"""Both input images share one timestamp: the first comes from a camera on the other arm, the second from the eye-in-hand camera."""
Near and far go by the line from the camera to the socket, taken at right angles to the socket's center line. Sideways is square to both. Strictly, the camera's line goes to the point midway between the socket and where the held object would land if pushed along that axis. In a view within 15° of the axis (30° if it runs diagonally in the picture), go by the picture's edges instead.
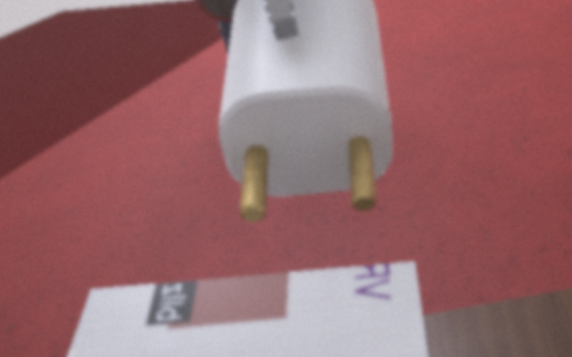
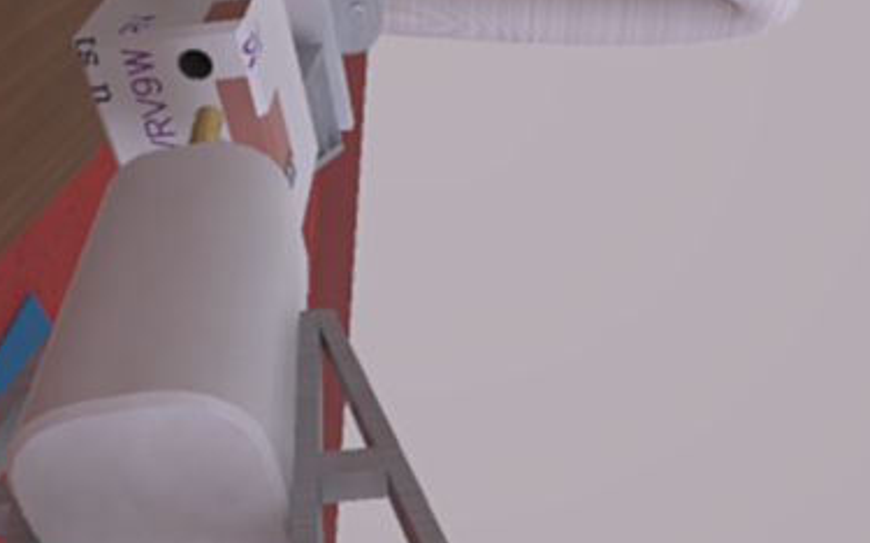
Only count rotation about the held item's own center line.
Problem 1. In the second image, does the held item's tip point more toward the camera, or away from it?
Away
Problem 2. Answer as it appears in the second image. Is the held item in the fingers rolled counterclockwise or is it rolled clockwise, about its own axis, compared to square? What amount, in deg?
Counterclockwise, 6°
